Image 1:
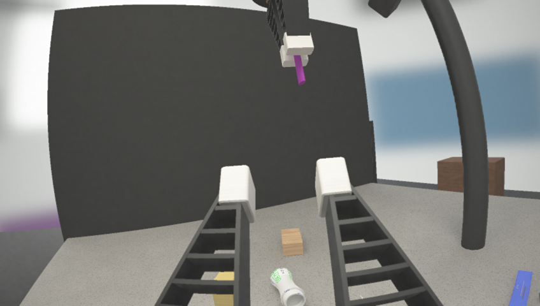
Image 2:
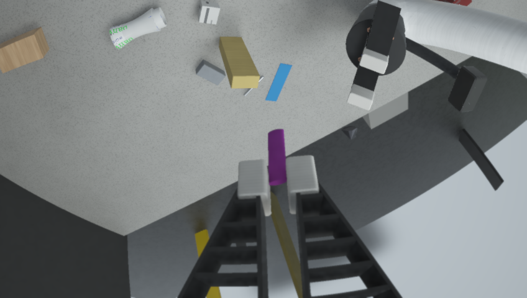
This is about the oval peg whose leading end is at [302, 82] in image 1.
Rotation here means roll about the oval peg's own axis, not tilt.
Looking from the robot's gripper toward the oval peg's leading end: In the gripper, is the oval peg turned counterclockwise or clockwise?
counterclockwise
